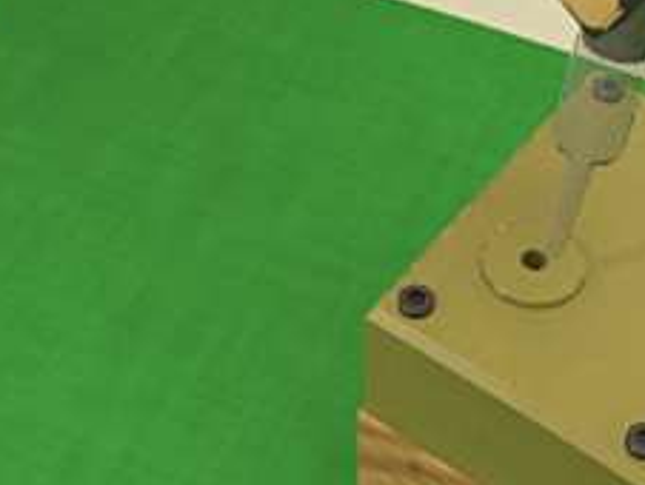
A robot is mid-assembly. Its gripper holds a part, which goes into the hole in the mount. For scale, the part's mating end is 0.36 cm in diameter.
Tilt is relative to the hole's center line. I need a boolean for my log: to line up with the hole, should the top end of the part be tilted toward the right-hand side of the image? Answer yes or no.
no
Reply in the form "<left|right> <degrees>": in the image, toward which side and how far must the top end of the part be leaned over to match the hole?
left 4
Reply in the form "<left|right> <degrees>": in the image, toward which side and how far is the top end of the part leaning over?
right 4
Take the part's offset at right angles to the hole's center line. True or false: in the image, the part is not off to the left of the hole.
True
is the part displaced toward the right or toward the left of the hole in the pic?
toward the right
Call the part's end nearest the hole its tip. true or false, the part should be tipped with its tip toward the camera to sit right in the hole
false
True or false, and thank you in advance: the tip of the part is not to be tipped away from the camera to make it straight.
False
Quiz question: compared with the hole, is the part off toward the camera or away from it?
Toward it
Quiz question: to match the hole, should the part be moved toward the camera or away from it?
Away from it
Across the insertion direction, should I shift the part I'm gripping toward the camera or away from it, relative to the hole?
I should shift it away from the camera.
